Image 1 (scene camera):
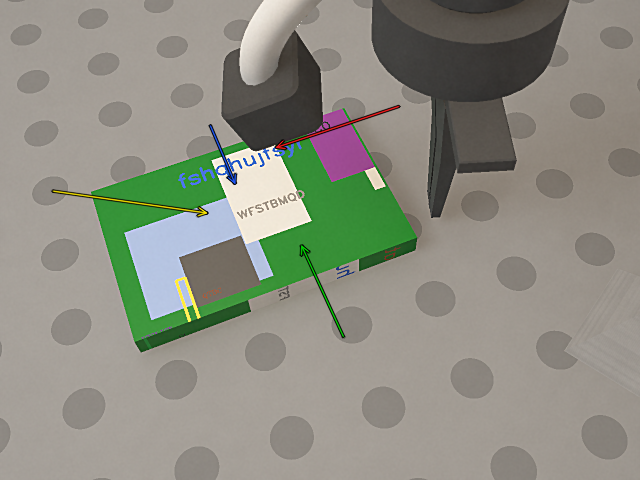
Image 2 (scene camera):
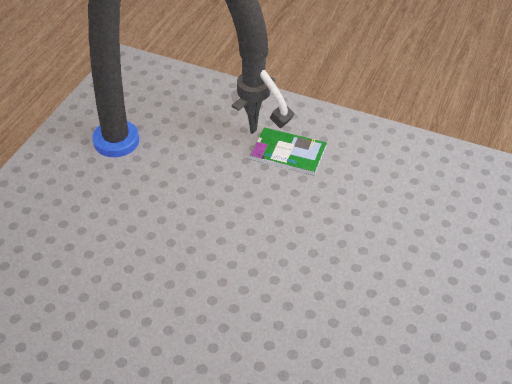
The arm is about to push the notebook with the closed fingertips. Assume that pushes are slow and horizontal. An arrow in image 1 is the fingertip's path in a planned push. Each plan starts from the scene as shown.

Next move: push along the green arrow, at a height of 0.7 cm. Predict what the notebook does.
It slides, and turns counterclockwise by about 10° (seen from above).

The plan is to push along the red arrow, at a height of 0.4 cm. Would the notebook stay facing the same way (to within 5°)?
No

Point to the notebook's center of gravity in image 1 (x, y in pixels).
(250, 220)
